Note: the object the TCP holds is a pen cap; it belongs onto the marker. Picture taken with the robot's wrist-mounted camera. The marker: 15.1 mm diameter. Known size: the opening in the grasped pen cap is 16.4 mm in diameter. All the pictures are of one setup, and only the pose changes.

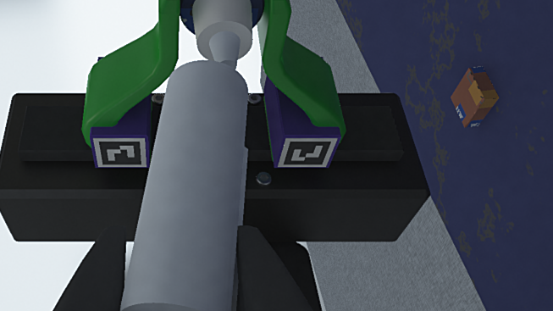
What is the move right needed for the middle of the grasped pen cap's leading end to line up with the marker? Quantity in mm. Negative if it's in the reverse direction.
4.8

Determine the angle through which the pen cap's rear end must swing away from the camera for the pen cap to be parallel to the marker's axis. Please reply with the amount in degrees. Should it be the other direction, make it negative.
2

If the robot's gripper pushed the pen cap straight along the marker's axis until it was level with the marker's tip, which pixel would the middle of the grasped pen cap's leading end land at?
(206, 68)

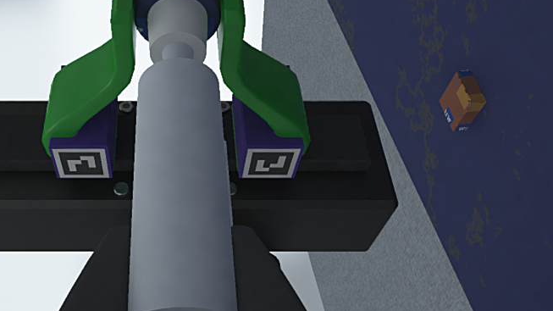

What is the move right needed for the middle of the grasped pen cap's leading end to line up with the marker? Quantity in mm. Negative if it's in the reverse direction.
0.0

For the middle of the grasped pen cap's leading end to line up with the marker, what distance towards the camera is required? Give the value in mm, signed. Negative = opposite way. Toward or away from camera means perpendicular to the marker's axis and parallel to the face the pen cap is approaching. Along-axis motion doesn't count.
0.0

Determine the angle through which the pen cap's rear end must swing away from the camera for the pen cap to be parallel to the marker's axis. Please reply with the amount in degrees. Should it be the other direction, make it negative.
0

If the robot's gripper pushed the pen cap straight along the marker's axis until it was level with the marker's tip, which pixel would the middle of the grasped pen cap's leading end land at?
(178, 78)
